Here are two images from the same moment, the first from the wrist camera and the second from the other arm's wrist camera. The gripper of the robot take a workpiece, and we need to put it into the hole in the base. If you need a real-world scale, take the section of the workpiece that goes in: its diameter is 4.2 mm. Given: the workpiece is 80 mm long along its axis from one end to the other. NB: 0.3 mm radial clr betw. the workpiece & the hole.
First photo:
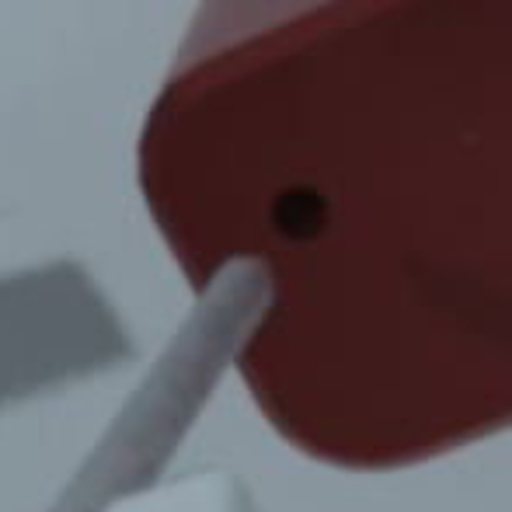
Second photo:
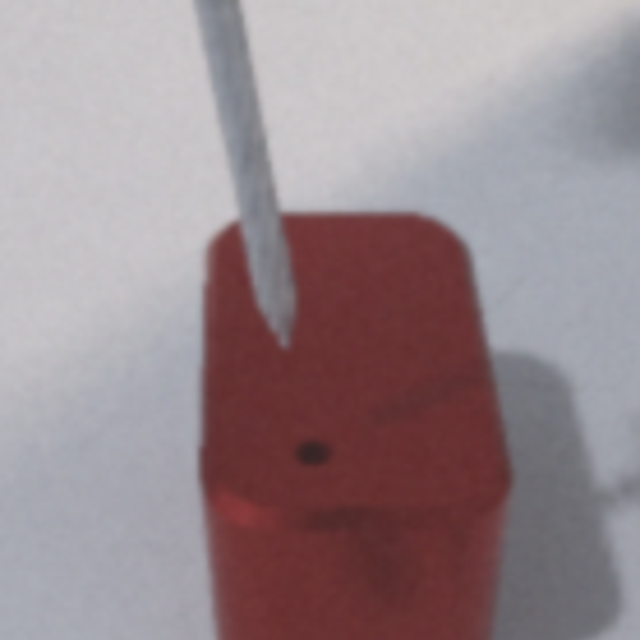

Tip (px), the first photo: (261, 261)
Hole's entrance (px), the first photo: (300, 213)
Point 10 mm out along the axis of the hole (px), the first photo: (284, 265)
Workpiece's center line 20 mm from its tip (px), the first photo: (203, 348)
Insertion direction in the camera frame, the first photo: [0.13, -0.46, 0.88]
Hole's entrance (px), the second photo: (313, 453)
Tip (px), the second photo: (286, 346)
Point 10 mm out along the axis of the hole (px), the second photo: (312, 386)
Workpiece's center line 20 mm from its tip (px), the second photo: (254, 184)
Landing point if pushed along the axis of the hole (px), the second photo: (290, 452)
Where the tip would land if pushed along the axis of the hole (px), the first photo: (287, 182)
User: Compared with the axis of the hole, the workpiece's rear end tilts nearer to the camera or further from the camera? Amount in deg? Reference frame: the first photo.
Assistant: Nearer, 5.4 deg
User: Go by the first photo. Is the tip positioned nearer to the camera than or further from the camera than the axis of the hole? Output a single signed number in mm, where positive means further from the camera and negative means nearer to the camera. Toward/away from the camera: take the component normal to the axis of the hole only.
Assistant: -2.2
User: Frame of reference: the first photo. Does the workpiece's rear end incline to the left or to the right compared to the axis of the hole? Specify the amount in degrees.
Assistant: Left, 5.4 deg
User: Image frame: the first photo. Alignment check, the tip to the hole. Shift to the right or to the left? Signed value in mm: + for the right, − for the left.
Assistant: 1.7
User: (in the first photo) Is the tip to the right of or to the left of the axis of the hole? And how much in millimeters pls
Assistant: Left, 1.7 mm
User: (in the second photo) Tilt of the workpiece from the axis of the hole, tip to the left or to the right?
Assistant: Right
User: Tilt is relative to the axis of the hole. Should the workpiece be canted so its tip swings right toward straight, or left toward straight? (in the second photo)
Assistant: Left
